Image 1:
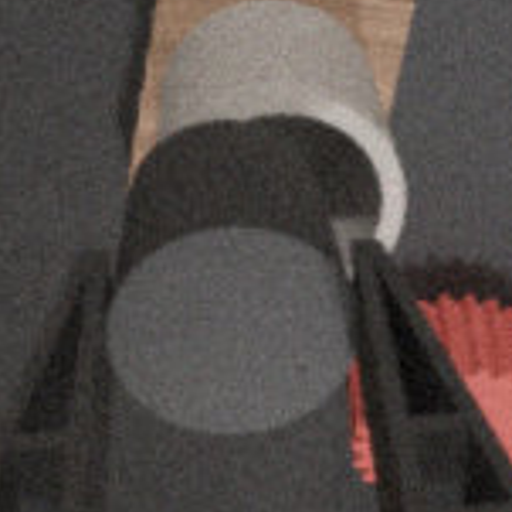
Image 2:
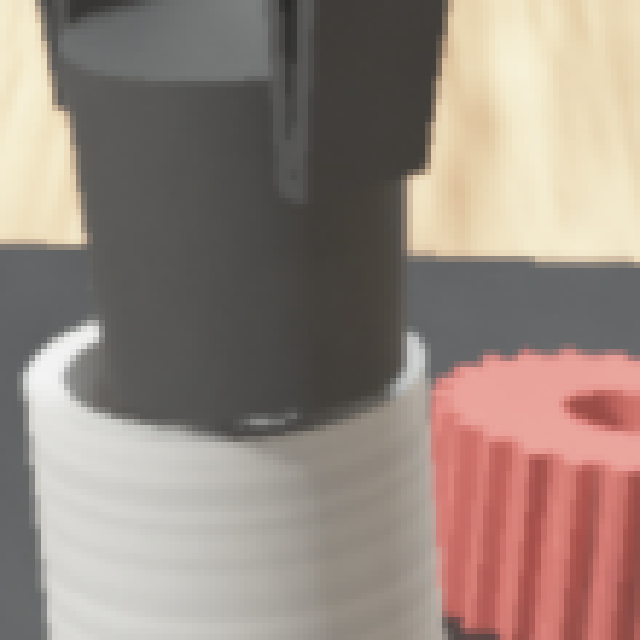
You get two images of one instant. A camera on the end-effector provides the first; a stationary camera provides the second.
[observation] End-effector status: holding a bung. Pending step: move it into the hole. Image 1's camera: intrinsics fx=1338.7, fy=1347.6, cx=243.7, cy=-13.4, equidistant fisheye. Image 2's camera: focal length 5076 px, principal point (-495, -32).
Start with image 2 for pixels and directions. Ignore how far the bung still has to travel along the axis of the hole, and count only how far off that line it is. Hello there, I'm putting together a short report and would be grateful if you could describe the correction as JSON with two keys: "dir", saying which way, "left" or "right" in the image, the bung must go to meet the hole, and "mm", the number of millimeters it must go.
{"dir": "left", "mm": 2}
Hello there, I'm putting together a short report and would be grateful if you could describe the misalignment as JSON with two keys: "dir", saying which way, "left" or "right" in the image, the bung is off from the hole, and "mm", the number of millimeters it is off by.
{"dir": "right", "mm": 2}
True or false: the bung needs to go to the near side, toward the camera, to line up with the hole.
False
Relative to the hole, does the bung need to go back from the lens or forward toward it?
Back from the lens, 6 mm.
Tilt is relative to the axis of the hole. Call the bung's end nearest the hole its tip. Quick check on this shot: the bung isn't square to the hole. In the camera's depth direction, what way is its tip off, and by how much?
Toward the camera, 2°
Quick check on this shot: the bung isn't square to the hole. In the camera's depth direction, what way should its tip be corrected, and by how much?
Away from the camera, 2°
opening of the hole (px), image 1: (280, 207)
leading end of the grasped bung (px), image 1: (223, 205)
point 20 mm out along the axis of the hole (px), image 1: (292, 308)
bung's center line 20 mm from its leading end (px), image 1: (232, 312)
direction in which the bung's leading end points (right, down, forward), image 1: [-0.06, -0.36, 0.93]
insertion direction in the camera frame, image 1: [-0.03, -0.34, 0.94]
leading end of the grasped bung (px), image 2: (255, 368)
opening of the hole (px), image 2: (224, 367)
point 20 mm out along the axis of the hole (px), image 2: (202, 93)
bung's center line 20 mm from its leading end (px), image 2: (235, 87)
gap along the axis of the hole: 2 mm
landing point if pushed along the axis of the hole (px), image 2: (258, 397)
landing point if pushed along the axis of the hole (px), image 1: (222, 195)
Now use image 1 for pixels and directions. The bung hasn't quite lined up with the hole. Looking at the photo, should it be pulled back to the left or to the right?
It should be pulled back to the right.
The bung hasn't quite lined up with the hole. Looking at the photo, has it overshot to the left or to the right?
It has overshot to the left.
